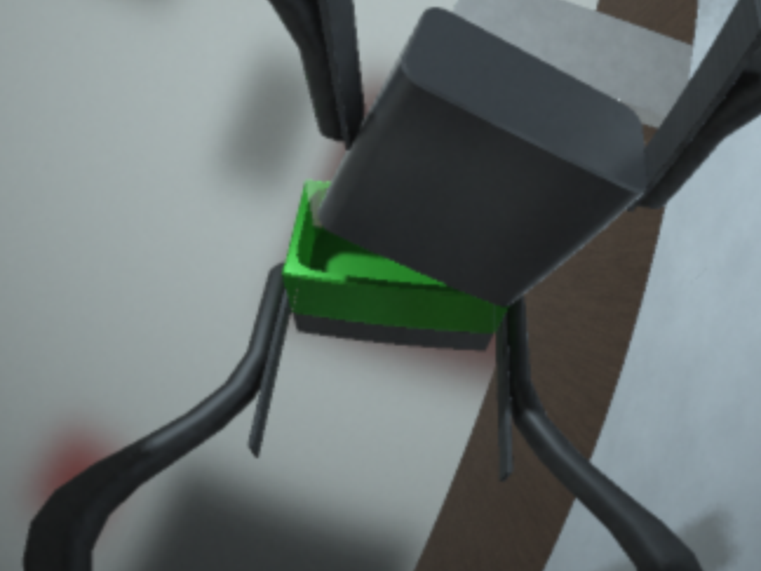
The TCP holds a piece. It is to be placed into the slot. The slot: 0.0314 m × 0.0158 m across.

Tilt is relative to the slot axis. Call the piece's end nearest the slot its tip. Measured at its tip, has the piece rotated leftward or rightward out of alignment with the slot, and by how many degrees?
Leftward, 19°
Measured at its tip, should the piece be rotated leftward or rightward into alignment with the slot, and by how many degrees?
Rightward, 19°
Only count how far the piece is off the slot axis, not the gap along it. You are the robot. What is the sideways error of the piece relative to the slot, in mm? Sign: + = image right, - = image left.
+4 mm
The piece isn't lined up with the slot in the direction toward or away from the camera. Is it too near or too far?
Too near
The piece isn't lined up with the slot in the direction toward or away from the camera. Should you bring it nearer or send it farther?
Farther
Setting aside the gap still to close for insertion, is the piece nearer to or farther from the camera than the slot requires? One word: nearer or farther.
nearer
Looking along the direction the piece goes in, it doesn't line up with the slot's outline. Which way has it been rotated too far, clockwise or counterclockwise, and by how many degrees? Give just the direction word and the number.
clockwise 11
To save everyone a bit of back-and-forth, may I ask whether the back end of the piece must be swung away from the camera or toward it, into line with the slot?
Toward
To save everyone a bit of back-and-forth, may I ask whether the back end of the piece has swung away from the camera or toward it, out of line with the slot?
Away
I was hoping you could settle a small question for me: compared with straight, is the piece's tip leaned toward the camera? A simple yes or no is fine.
Yes
